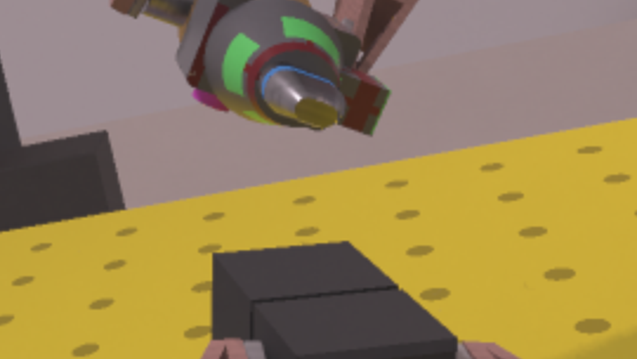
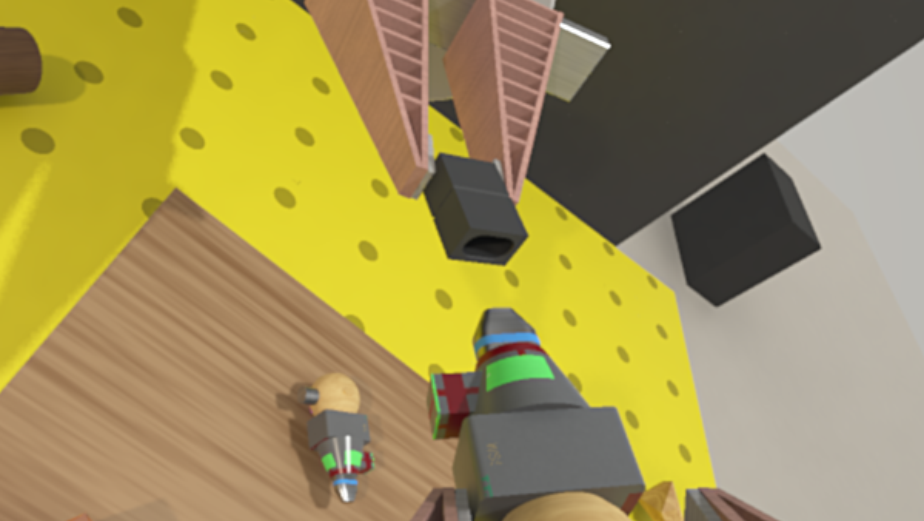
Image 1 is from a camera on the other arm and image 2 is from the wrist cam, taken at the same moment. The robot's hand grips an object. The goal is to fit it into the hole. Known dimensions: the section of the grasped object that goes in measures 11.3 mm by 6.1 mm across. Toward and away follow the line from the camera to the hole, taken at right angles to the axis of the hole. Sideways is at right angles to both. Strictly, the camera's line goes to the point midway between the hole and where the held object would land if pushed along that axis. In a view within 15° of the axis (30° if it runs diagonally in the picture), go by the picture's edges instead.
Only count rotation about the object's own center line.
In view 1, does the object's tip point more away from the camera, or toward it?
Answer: toward

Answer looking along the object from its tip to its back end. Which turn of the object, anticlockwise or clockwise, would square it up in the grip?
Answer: clockwise
